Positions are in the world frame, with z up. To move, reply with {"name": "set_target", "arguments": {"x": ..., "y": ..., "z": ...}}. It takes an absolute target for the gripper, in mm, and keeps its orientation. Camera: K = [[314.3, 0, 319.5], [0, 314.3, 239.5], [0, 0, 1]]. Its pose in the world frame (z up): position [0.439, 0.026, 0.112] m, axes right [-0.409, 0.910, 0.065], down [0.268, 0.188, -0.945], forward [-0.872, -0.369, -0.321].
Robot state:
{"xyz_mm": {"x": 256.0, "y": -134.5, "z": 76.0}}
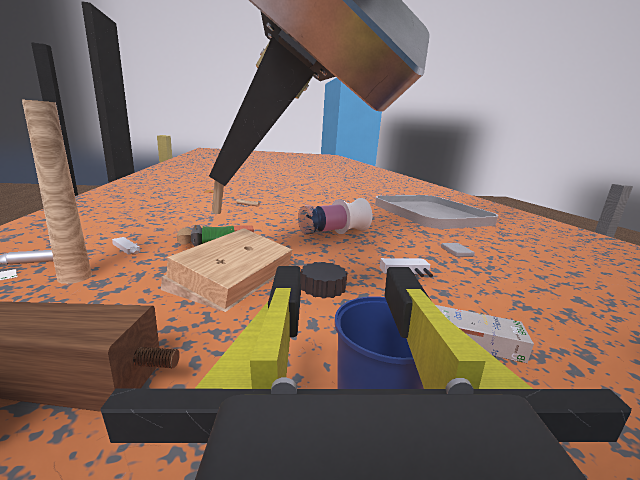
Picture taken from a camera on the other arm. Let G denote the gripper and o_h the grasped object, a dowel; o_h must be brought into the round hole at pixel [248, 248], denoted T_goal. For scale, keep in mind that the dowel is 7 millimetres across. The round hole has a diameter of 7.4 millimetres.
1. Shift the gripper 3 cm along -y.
{"name": "set_target", "arguments": {"x": 256.0, "y": -164.5, "z": 76.0}}
